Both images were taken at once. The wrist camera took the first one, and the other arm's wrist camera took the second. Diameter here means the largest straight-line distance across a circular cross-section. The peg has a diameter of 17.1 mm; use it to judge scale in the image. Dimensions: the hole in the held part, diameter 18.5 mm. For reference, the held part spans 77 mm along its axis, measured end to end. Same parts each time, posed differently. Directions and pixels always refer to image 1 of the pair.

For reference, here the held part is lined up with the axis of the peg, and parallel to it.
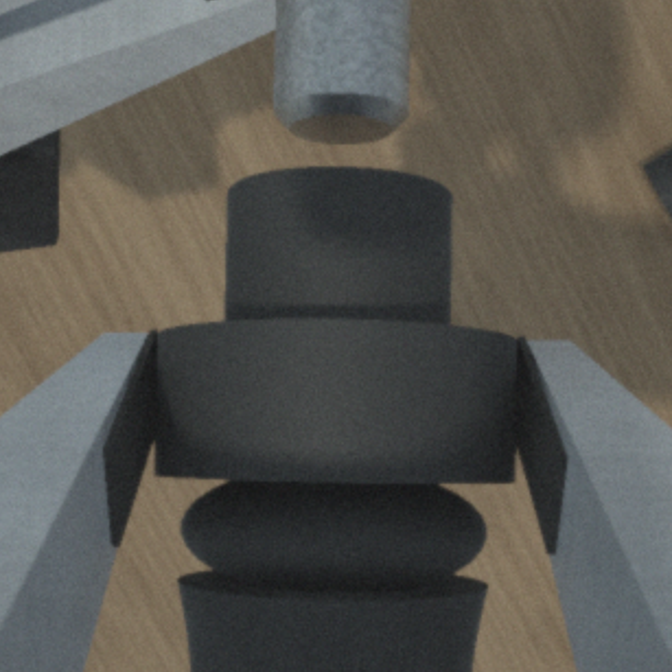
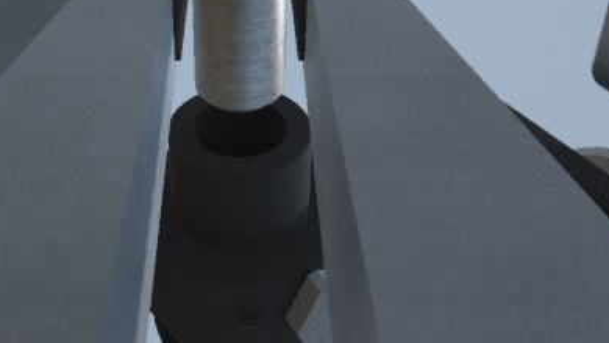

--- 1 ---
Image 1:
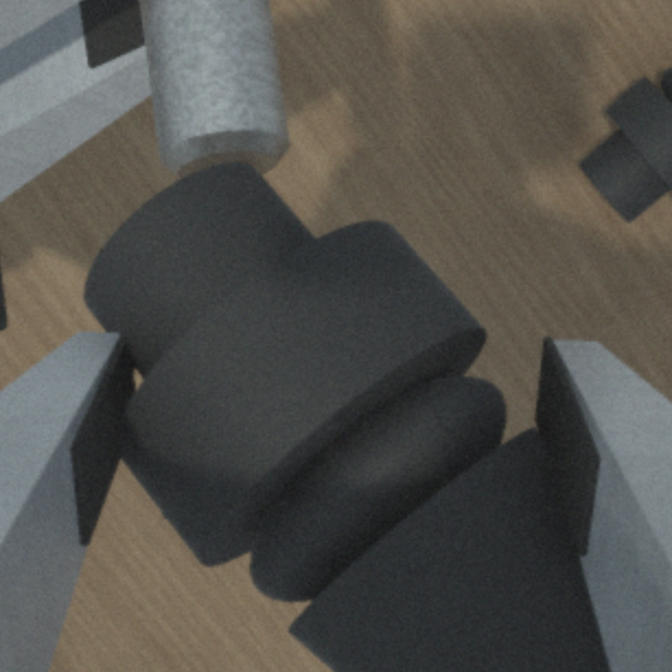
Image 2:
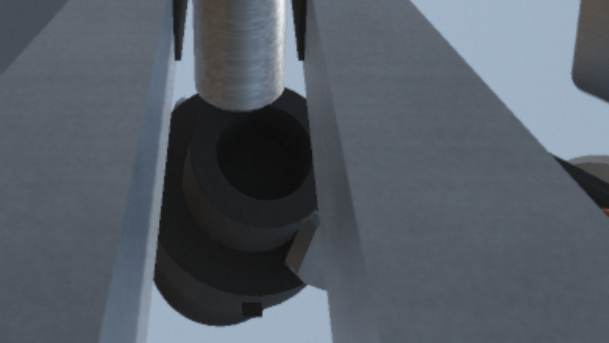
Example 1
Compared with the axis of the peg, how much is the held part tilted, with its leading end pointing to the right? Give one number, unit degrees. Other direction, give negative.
-30
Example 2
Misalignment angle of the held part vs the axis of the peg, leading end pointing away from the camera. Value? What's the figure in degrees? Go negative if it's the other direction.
12
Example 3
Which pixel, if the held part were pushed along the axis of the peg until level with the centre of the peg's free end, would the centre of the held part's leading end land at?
(165, 175)

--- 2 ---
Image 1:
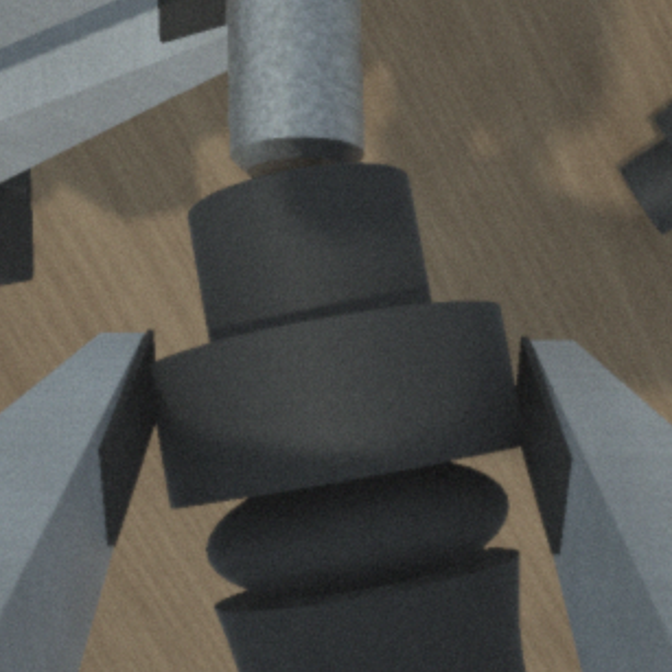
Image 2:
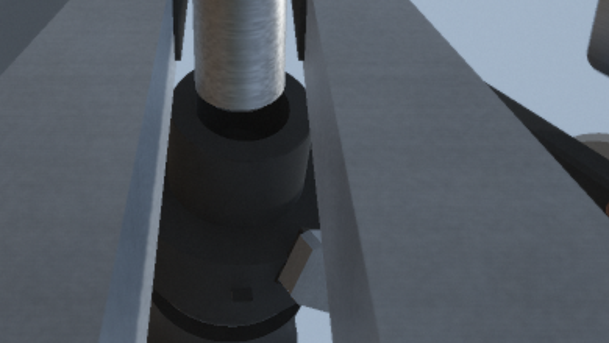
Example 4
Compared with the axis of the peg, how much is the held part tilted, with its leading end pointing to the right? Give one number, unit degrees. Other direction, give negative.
-9
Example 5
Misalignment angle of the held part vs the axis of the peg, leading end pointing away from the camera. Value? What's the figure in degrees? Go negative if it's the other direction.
0
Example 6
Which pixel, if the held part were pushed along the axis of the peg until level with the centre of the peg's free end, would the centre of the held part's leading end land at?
(297, 170)

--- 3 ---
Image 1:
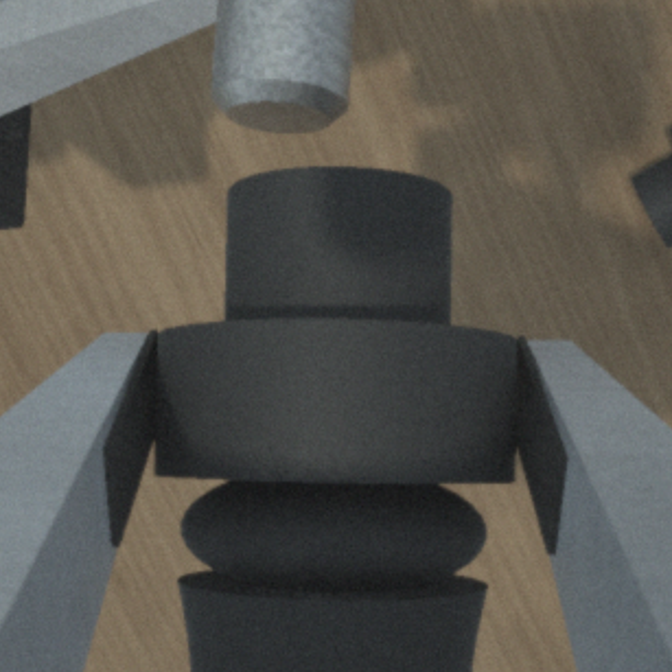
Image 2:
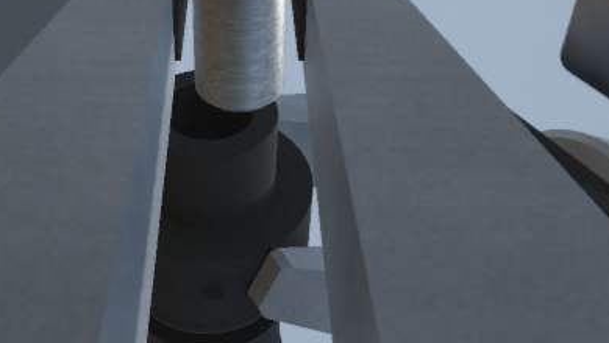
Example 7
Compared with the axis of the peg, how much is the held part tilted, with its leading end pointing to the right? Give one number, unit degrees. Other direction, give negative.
-3
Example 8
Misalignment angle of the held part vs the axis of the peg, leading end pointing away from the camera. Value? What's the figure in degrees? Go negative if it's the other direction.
0
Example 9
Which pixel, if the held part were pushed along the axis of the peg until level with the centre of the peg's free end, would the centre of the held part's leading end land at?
(344, 128)

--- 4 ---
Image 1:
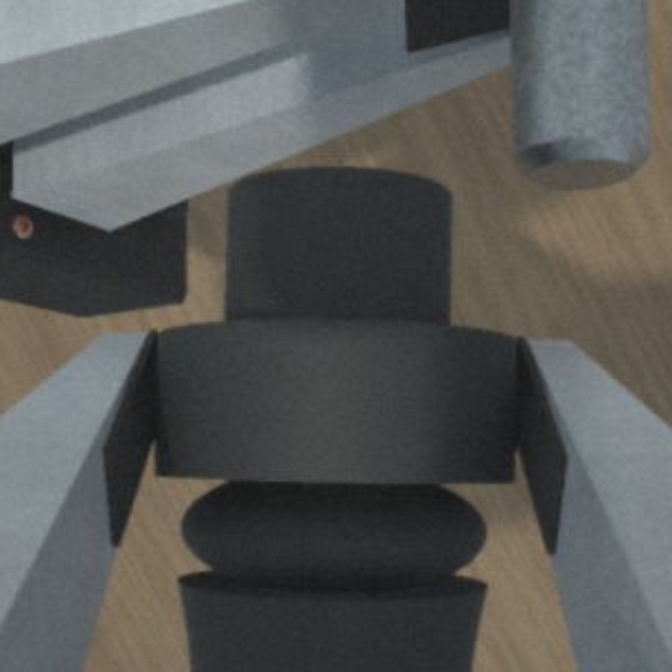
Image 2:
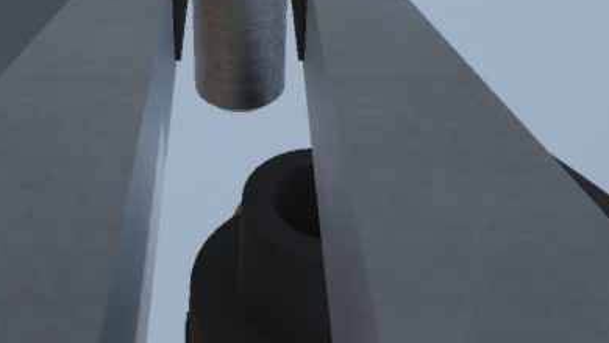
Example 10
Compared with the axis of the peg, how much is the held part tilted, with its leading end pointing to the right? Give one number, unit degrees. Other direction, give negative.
1
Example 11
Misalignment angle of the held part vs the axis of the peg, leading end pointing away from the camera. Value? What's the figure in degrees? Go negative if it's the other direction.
-3
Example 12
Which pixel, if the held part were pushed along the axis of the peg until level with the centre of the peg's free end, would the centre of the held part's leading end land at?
(339, 175)
